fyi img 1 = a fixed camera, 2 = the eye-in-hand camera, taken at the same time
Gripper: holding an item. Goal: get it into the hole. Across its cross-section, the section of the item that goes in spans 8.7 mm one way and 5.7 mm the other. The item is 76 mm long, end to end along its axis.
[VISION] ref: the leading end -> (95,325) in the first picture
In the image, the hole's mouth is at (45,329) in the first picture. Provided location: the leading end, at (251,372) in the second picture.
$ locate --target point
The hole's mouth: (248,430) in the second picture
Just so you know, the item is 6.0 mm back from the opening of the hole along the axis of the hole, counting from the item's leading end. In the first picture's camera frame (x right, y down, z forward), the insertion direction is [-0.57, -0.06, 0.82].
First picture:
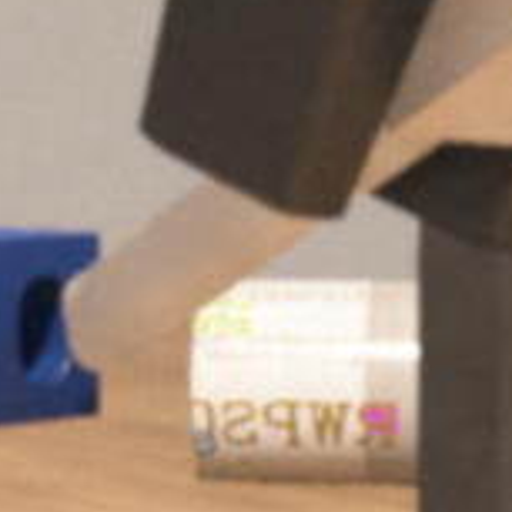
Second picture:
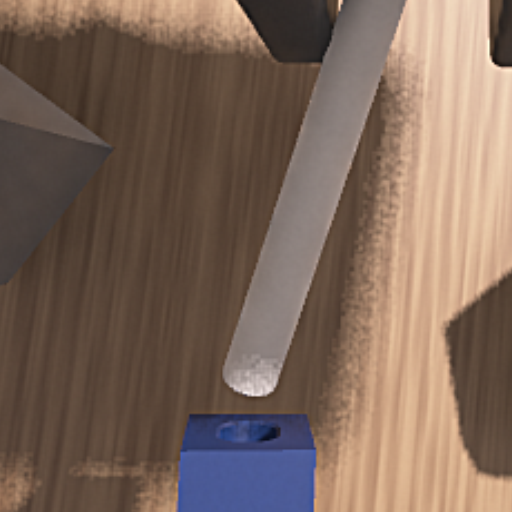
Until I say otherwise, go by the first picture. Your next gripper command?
Swing the item's rear end 22° down in the image and 18° away from the camera, pivoting on its leading end. Twist it 9° counterclockwise, as seen from its rear end. Move the item 1 mm down in the image. Then slide it straight in.

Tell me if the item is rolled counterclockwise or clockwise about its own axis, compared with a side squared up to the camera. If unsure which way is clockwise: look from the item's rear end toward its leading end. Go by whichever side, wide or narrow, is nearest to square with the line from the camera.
Clockwise

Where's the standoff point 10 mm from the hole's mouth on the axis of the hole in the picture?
(130,336)

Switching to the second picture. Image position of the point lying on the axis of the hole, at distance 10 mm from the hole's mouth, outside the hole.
(253,330)

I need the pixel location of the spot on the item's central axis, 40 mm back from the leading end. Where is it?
(369,16)

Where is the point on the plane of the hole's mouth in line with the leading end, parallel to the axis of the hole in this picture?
(248,432)

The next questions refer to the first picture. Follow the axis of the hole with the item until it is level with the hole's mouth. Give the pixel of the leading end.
(45,320)

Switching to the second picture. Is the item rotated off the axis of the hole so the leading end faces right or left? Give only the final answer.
Left

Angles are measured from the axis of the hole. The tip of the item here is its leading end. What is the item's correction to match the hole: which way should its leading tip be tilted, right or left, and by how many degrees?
Right, 14 degrees
